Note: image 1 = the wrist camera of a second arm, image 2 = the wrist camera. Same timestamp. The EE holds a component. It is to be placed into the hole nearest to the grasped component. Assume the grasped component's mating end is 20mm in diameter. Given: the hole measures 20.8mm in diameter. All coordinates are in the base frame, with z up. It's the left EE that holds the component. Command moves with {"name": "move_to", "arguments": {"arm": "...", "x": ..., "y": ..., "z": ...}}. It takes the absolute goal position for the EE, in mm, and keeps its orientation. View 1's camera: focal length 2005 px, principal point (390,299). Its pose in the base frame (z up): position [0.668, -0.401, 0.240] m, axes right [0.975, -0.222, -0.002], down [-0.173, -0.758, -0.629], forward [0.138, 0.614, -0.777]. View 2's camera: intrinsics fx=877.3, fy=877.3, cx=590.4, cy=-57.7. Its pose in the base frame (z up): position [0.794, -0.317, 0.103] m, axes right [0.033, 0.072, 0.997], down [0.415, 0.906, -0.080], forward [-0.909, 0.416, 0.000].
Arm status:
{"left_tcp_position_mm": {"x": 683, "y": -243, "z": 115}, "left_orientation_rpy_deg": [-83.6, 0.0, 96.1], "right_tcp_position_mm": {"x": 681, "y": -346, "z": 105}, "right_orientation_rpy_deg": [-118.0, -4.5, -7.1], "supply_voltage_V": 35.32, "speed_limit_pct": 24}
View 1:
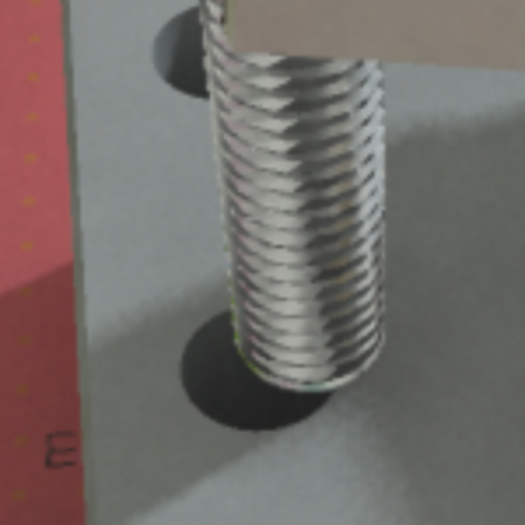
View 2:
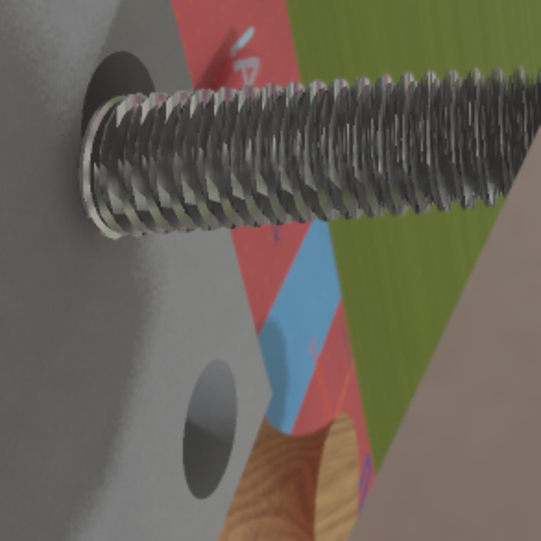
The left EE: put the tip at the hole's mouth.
{"name": "move_to", "arguments": {"arm": "left", "x": 676, "y": -245, "z": 114}}
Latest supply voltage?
35.32 V
